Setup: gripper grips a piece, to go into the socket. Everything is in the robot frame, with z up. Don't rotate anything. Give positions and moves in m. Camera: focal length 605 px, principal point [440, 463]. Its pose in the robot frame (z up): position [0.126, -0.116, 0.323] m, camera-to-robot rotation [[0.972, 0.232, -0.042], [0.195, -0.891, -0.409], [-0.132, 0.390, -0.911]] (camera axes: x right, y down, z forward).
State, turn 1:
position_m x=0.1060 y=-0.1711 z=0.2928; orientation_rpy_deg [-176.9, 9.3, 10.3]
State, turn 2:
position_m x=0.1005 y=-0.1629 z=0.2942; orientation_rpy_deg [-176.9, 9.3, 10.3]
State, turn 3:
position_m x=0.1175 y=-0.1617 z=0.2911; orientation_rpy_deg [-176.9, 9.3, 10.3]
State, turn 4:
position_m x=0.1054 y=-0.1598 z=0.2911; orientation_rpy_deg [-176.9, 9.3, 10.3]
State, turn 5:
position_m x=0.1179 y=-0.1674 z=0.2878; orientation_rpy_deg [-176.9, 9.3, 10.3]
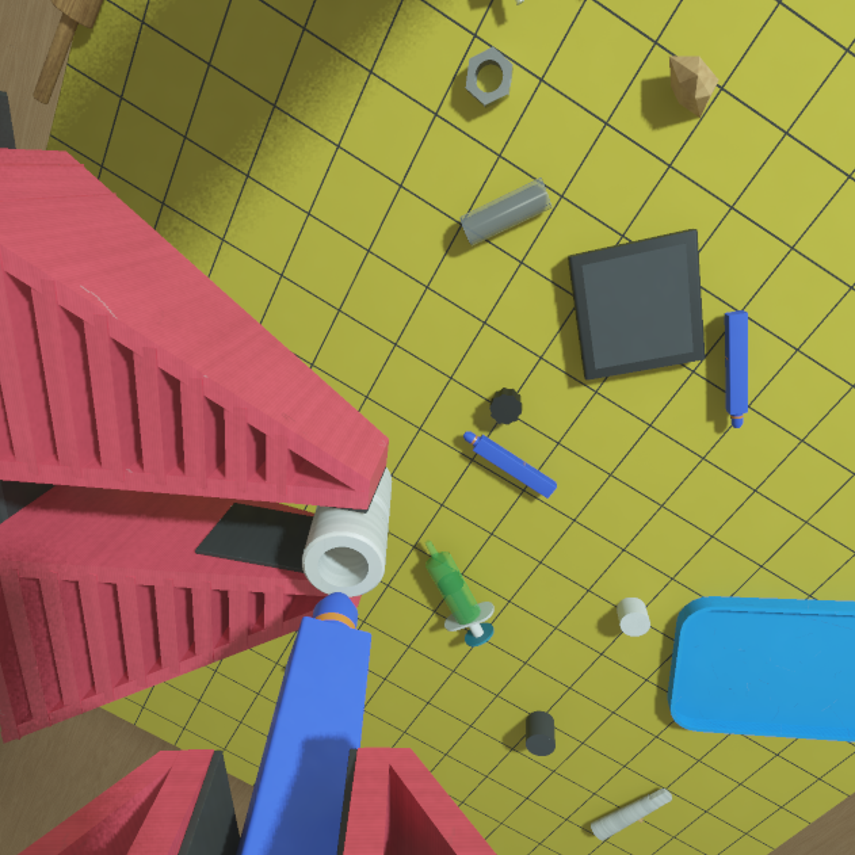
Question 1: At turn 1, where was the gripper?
x=0.1060 y=-0.1711 z=0.2928
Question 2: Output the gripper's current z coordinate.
0.2878
